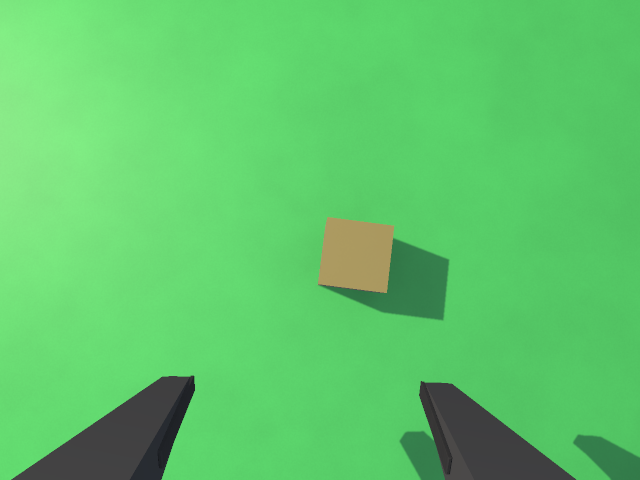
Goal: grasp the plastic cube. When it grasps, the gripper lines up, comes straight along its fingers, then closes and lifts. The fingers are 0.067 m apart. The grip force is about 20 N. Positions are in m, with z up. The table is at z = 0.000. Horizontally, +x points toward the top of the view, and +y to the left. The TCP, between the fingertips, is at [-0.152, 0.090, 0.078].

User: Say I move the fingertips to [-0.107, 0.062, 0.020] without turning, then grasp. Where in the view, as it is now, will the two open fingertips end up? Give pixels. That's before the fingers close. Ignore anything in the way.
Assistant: [296, 248] and [448, 253]

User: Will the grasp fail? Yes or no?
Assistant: No

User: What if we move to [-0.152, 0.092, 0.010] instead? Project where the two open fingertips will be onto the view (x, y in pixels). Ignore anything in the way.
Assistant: [230, 351] and [380, 355]

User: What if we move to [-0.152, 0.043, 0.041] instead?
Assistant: [345, 362] and [520, 366]
